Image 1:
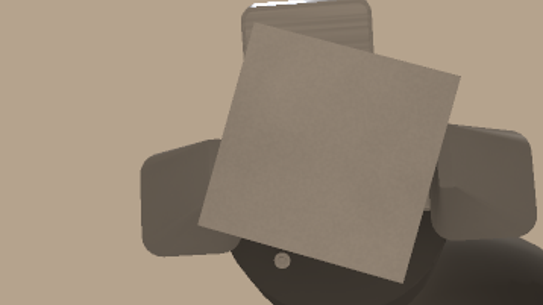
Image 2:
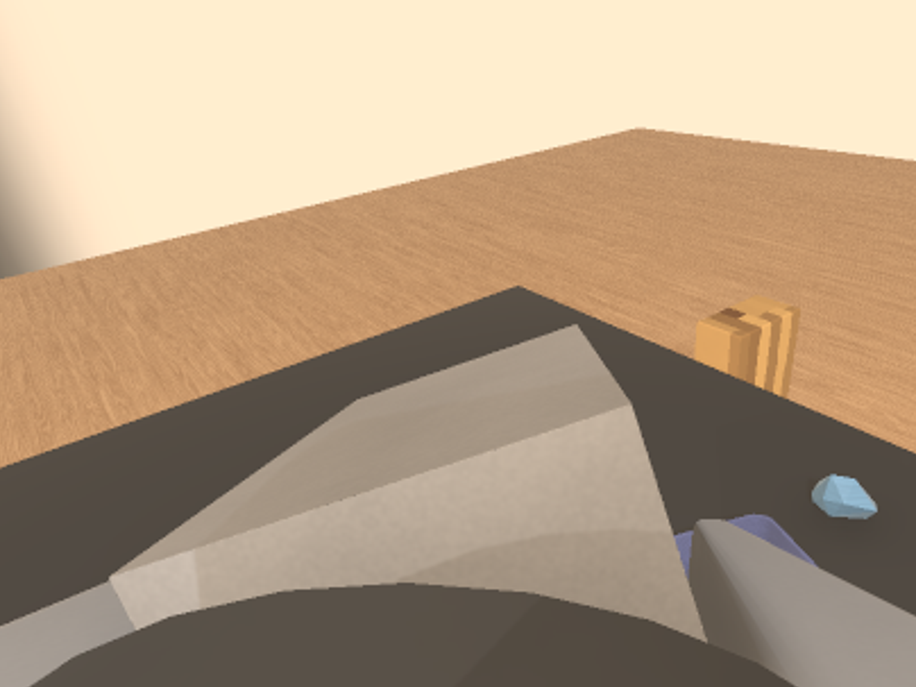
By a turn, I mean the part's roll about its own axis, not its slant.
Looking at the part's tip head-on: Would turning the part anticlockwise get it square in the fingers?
Yes

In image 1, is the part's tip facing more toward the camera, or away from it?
Toward

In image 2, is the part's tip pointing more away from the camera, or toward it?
Away

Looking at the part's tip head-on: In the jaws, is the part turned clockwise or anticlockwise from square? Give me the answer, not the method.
Clockwise
